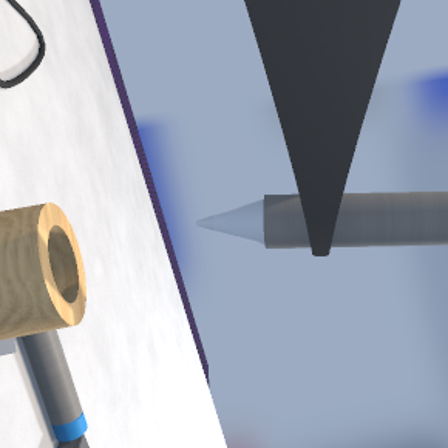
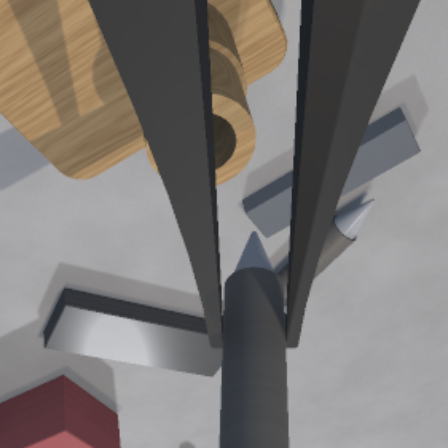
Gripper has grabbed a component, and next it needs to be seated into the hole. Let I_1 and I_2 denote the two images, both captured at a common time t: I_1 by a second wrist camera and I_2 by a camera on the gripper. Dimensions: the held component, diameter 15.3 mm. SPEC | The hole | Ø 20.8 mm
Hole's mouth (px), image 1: [64, 264]
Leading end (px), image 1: [196, 223]
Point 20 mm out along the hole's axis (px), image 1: [141, 249]
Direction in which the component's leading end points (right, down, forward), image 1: [-1.00, 0.02, -0.01]
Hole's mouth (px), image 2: [201, 144]
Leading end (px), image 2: [254, 233]
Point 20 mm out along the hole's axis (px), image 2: [212, 188]
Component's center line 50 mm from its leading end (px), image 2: [254, 388]
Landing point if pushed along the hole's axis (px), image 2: [232, 153]
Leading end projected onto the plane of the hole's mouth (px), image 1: [71, 246]
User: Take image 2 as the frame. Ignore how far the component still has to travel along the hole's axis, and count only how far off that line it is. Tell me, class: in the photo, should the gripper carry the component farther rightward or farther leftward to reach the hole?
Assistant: It should carry it farther leftward.
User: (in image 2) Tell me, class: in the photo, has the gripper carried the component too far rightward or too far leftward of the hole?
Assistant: It has carried it too far rightward.
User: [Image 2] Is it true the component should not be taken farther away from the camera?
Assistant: Yes
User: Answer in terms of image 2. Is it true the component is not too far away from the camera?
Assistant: No
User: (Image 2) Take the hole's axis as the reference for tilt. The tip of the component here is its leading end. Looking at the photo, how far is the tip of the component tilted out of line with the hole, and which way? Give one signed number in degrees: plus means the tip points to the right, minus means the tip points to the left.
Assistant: 11°
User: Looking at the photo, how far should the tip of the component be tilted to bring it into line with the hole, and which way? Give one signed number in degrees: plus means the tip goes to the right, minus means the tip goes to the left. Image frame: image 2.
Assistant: -11°
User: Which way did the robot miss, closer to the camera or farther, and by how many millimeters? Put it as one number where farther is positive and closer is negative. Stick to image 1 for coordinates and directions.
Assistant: +9.3 mm
